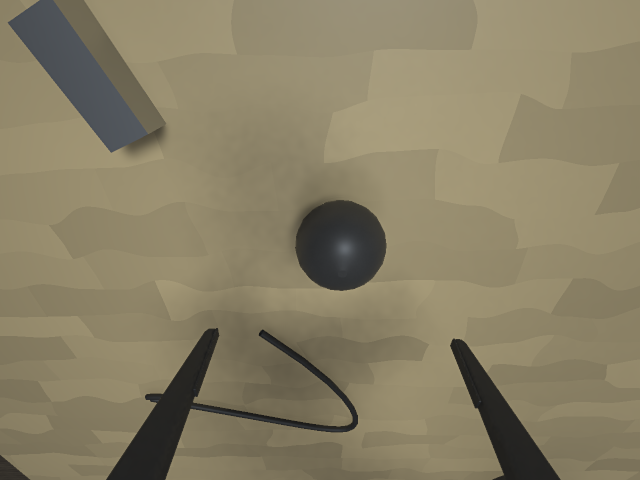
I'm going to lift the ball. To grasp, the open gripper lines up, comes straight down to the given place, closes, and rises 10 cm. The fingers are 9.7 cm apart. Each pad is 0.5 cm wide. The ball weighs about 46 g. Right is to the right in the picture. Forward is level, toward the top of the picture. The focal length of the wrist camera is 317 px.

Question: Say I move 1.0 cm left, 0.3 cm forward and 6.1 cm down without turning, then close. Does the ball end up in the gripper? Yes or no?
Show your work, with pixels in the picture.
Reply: Open fingertips: [230, 243] and [399, 251]
Their height above the table: 3.1 cm
Way in: clear.
The fingers overlap it by 2.2 cm from their tips.
Width at the pads: 5.0 cm
Once gripped, the pads press on it about 10° from head-on.
Weight: about 46 g
Center of mass: [340, 245], 0.1 cm horizontally from the middle of where it's gripped
The pads can hold that.
Answer: Yes

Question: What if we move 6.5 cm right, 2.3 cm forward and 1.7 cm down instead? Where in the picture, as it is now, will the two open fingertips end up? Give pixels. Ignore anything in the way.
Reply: [375, 263] and [605, 274]

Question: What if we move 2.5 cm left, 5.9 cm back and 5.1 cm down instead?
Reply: [218, 331] and [366, 338]
